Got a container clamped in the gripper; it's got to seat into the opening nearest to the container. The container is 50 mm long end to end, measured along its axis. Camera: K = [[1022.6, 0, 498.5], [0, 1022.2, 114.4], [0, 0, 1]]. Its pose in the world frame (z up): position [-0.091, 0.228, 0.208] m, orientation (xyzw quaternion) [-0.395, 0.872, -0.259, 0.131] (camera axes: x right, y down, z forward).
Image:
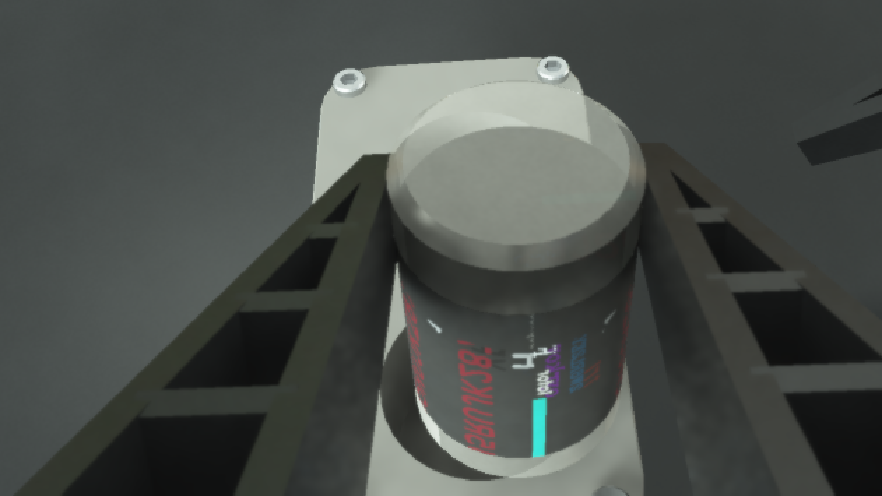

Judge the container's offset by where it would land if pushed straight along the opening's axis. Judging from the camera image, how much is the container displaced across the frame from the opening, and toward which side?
5.2 mm toward the right

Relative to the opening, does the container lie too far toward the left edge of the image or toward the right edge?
It lies too far toward the right edge.

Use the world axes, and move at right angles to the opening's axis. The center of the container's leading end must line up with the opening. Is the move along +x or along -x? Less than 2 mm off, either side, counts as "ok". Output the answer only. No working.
+x

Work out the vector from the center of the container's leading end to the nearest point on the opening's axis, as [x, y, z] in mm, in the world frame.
[5.6, 2.2, -0.5]

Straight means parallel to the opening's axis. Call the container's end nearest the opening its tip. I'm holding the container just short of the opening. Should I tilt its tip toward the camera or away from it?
Away from the camera.

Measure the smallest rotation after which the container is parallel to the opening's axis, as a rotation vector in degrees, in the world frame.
[-3, -2, 0]

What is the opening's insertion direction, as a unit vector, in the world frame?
[-0.13, 0.10, -0.99]

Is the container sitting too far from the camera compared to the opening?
No

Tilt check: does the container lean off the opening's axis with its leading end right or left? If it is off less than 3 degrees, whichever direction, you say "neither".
neither
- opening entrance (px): (483, 380)
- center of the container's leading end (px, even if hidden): (518, 388)
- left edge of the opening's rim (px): (380, 387)
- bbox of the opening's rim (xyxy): [380, 292, 586, 480]
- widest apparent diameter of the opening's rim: 207 px
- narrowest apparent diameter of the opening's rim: 186 px
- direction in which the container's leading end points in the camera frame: [0.02, 0.72, 0.69]
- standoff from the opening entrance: 2.5 mm
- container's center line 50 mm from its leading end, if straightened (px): (509, 173)
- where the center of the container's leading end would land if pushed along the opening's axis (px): (518, 396)
